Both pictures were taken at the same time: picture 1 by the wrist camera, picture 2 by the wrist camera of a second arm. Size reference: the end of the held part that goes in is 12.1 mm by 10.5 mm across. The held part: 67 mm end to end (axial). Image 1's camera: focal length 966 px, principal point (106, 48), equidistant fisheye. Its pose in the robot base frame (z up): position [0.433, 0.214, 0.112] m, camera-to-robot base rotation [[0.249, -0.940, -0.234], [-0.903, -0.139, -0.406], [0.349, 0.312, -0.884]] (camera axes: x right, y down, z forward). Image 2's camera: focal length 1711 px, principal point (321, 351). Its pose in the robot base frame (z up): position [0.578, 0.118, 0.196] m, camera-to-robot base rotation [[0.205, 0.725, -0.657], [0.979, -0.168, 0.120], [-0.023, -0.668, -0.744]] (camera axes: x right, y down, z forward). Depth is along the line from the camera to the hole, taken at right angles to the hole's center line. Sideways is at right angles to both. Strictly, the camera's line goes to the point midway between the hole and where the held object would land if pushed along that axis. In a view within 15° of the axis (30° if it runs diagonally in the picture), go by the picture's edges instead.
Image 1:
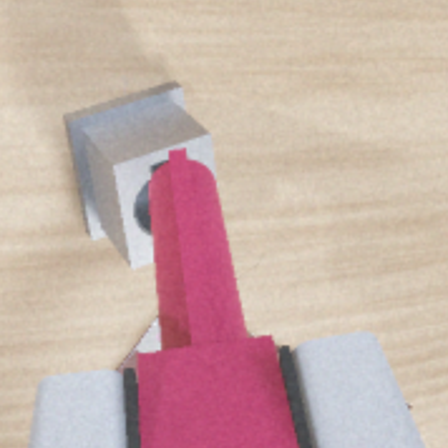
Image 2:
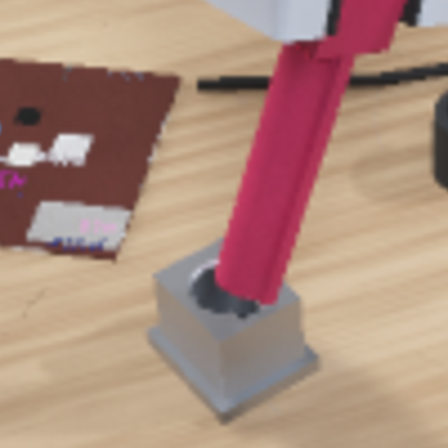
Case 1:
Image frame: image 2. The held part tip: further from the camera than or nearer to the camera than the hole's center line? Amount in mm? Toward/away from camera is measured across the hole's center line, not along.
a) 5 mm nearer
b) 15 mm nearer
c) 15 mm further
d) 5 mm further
a
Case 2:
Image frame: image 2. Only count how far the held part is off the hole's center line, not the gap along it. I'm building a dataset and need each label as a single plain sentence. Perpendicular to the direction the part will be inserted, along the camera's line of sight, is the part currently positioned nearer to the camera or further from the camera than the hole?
It is positioned nearer to the camera.
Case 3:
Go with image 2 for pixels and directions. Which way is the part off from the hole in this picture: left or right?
right
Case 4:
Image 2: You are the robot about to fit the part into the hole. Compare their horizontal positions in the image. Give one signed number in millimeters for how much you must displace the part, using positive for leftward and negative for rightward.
+3 mm
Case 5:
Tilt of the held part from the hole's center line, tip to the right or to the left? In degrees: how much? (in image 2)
Left, 18°
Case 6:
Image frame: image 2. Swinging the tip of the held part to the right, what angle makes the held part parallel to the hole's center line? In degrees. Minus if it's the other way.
18
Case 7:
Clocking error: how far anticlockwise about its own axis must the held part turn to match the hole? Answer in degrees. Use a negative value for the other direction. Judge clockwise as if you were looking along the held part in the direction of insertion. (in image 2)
0
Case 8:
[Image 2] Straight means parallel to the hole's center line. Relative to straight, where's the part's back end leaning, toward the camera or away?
It's leaning away from the camera.
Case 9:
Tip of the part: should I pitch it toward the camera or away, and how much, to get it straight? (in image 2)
Away, 10°
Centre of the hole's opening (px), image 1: (171, 203)
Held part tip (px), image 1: (182, 187)
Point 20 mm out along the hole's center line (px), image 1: (226, 264)
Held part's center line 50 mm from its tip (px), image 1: (213, 410)
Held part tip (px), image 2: (244, 281)
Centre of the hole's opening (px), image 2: (226, 285)
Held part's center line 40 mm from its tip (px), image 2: (309, 71)
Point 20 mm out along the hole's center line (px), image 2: (218, 198)
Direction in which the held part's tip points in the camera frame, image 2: [-0.27, 0.77, 0.58]
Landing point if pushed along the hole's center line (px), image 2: (246, 306)
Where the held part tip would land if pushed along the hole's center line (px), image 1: (166, 171)
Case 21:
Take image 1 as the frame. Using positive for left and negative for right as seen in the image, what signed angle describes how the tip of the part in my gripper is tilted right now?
-17°
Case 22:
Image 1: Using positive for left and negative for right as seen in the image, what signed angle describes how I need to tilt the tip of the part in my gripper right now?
17°
